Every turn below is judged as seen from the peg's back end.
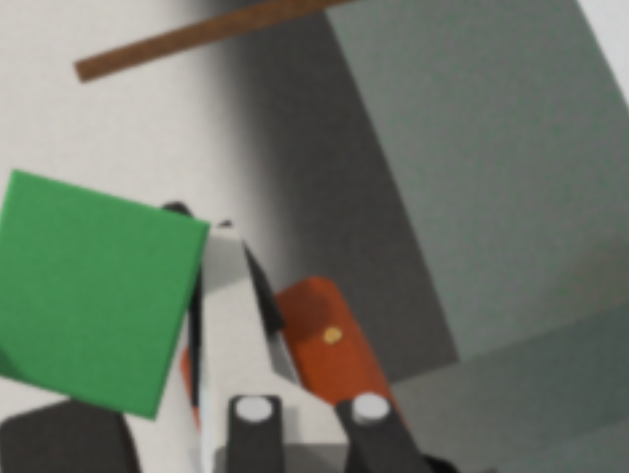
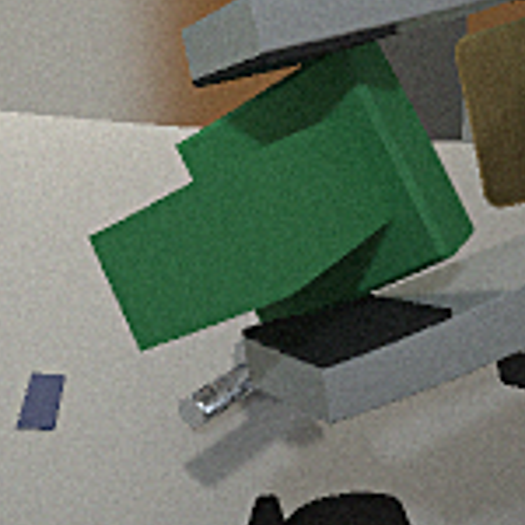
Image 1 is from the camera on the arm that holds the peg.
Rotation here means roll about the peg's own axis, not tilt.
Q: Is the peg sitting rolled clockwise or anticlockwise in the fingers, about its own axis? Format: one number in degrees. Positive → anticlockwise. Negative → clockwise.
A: -16
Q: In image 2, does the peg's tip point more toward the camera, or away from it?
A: Toward
